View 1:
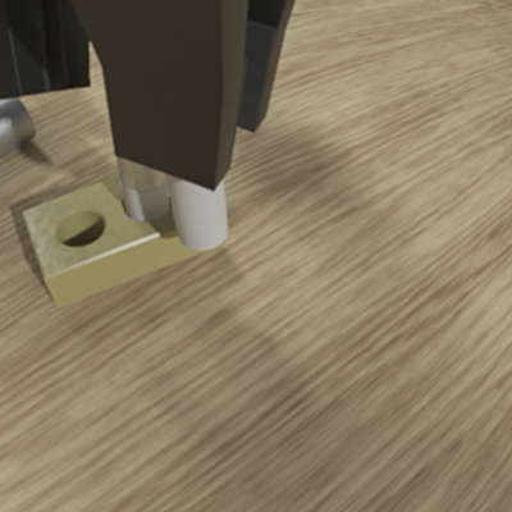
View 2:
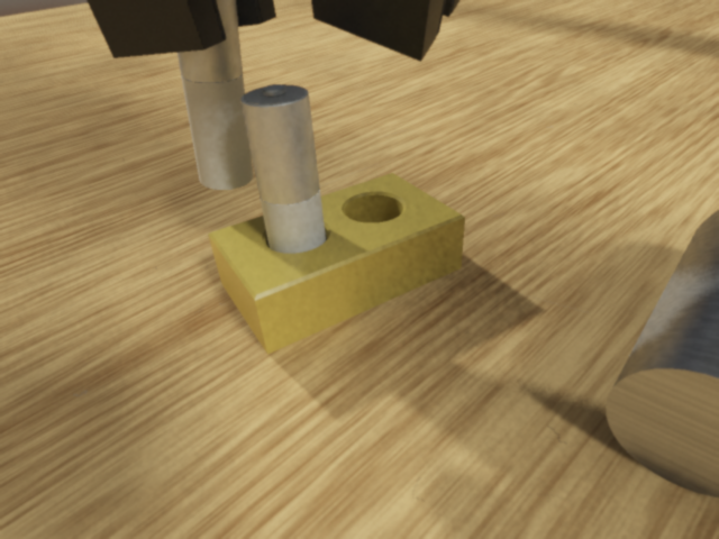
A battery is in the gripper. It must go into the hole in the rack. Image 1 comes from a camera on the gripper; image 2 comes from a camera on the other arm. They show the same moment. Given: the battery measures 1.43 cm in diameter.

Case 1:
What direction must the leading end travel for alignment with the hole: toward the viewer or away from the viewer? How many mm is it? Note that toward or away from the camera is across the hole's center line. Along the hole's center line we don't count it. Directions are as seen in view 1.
away, 17.5 mm
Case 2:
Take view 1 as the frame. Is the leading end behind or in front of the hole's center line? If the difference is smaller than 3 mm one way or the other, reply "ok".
in front
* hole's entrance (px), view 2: (373, 206)
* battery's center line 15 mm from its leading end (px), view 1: (197, 194)
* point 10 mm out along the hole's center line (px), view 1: (73, 205)
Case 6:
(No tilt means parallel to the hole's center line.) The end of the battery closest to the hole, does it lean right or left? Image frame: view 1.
It leans right.
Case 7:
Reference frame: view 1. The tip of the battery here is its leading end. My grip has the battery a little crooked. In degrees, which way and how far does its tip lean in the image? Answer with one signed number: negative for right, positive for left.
-5°
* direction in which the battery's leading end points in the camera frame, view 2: [-0.03, 0.78, 0.62]
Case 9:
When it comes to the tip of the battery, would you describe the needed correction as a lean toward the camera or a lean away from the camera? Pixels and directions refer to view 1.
Away
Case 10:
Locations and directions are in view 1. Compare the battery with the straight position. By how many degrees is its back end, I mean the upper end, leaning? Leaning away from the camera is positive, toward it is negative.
+3°
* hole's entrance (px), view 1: (80, 227)
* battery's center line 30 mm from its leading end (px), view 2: (210, 62)
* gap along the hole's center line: 7.5 mm
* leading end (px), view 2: (226, 178)
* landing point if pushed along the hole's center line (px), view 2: (232, 203)
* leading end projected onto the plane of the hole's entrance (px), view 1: (202, 249)
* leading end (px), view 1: (202, 232)
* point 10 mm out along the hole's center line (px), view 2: (372, 171)
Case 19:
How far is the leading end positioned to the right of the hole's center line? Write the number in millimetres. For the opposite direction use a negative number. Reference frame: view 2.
-38.0
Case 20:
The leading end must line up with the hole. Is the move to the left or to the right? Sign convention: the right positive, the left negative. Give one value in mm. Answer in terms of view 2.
+38.0
